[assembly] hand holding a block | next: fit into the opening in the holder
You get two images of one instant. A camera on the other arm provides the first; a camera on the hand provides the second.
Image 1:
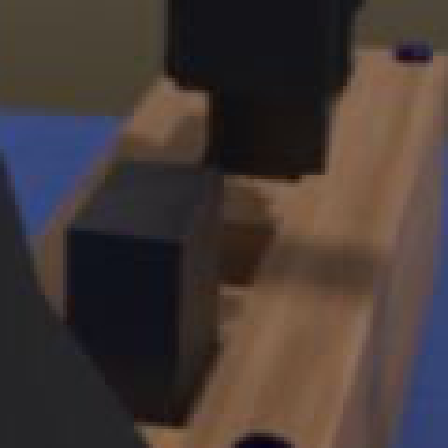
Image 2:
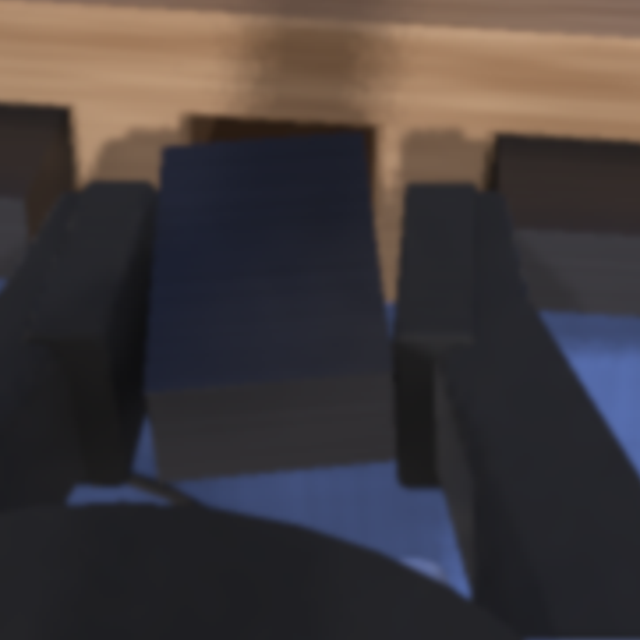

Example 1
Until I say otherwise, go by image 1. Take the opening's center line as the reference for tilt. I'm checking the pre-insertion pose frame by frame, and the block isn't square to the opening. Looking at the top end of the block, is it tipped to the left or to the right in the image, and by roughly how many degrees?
To the left, about 3°
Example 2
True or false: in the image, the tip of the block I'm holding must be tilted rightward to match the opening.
False
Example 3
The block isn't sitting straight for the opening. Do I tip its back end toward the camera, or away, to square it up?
Away
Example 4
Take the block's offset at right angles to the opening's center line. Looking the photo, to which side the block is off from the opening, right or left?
Right
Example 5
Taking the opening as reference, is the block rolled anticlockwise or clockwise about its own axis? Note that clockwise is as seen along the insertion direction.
anticlockwise
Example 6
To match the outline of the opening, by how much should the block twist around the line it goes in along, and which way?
Clockwise, 4°.
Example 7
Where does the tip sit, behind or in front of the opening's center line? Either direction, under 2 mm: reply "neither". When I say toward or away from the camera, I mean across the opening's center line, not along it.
neither
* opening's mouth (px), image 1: (211,244)
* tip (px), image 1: (281,131)
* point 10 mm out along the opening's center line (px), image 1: (213,166)
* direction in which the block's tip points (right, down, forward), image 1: [0.09, 0.91, 0.41]
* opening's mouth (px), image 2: (281,166)
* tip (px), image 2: (266,179)
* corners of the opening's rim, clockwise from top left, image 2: (187,118), (376,130), (373,212), (190,201)
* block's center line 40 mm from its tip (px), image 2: (274,421)
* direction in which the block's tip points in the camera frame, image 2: [-0.12, -0.56, 0.82]
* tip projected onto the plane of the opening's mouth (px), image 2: (281,113)
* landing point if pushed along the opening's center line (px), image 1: (275,251)
